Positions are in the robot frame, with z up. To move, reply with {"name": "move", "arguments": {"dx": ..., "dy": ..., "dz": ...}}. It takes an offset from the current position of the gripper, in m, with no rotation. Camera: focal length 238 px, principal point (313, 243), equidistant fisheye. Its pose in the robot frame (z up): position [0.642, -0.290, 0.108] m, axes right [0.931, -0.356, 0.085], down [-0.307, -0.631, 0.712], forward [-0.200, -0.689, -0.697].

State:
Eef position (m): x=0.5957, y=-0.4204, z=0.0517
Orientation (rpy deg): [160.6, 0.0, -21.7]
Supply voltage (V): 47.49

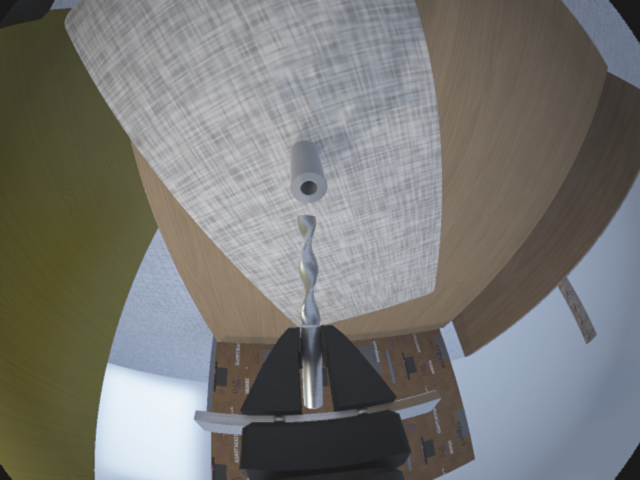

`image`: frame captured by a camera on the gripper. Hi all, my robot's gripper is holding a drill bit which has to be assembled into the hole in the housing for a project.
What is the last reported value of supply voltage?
47.49 V
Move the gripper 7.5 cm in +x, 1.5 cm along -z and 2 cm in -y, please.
{"name": "move", "arguments": {"dx": 0.0750, "dy": -0.0200, "dz": -0.0150}}
